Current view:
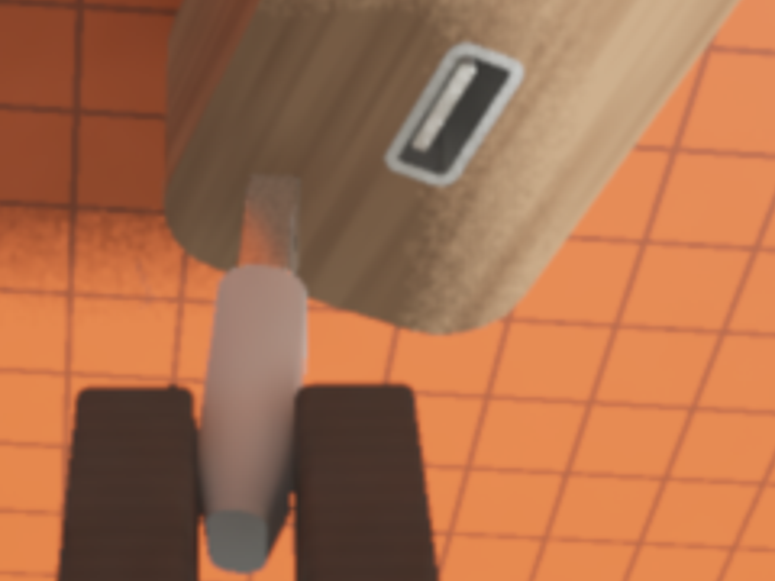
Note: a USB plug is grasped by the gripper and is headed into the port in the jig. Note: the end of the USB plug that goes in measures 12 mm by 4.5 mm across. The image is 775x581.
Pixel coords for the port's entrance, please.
x=453, y=116
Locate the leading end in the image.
x=274, y=219
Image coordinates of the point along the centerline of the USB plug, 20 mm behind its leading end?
x=254, y=389
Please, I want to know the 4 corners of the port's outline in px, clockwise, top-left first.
x=461, y=51, x=514, y=70, x=445, y=177, x=394, y=160
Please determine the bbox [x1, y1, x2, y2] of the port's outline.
[394, 51, 514, 177]
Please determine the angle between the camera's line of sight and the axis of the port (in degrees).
36
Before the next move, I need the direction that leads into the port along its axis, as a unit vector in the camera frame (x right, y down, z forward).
[0.00, -0.69, 0.73]
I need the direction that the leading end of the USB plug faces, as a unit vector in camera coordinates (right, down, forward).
[0.11, -0.78, 0.61]
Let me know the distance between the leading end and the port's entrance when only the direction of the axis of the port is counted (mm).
2.2
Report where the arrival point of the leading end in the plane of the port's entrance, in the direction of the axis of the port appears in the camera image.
x=274, y=204
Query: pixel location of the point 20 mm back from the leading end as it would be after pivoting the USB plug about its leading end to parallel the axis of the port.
x=282, y=368
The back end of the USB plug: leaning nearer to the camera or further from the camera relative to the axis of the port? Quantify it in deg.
7° further
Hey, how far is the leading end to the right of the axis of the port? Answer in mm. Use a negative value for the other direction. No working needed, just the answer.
-17.2
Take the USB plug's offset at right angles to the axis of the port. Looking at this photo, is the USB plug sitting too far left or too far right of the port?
It's sitting too far left.
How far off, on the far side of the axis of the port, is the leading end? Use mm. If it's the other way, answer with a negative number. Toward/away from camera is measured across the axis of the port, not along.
7.5
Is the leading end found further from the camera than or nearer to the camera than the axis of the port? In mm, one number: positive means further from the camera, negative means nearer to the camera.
7.5
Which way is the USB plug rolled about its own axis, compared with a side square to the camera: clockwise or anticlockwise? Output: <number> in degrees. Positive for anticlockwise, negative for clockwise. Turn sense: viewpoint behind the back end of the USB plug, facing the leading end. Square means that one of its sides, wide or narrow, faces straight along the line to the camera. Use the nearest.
5
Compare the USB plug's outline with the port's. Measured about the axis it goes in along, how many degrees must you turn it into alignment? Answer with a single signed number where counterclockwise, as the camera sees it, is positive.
-24 degrees
